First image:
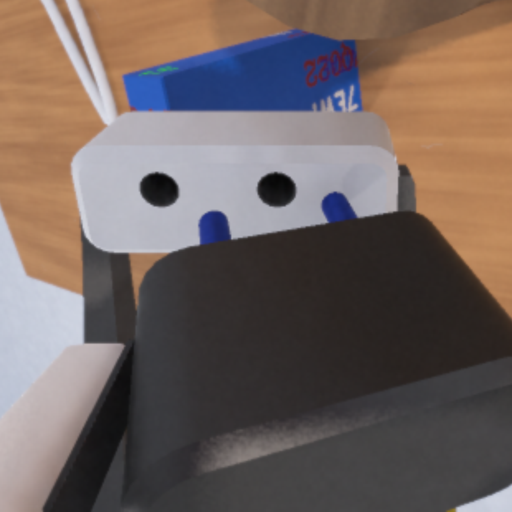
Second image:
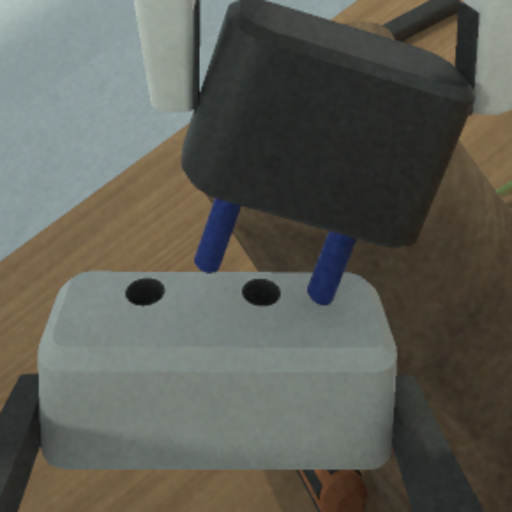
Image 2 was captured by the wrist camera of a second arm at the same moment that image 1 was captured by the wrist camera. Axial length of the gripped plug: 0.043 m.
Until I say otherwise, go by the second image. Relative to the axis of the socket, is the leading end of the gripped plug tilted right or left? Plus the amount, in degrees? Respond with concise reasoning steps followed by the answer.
Leading end at x=262, y=281
30 mm back along its center line: x=324, y=114
If it were straight, that would be at x=266, y=103
The difference has a component of 57.3 px right
At about 6.55 px/mm, that's 57.3 / 6.55 = 8.7 mm
Its tail end leans asin(8.7 / 30) = 17° that way, so its leading end points left
Answer: Left, 17 degrees

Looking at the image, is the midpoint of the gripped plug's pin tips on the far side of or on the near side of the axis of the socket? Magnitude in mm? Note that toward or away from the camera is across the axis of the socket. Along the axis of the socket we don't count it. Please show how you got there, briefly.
The second image: leading end at x=262, y=281, socket at x=203, y=291
The first image: leading end at x=275, y=211, socket at x=218, y=190
Let g be the gap along the axis, d the offset away from the second image's camera, and s the offset to the right in the second image
s ≈ 9.6 mm
In the second image it looks 1.3 mm out along the axis: 0.79 g + 0.62 d - 0.03 s = 1.3
In the first image it looks -0.3 mm out along the axis: 0.52 g - 0.78 d - 0.35 s = -0.3
Solving: g = 3.3 mm, d = -1.7 mm
Answer: Near side, 1.7 mm

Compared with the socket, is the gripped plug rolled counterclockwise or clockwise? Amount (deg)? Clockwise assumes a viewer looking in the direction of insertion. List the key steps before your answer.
Across its leading end, its midline runs from x=193, y=261 to x=330, y=300
Matched to the socket, that would run from x=193, y=261 to x=330, y=300
So it's rolled about 0°
Answer: 0 degrees

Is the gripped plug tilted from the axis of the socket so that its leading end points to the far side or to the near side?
Far side
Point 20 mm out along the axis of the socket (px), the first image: x=182, y=267
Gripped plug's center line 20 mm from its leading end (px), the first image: x=305, y=298
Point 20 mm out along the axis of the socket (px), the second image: x=204, y=177
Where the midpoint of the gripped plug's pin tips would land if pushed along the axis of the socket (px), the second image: x=262, y=300
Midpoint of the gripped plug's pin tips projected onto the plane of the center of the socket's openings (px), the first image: x=277, y=200
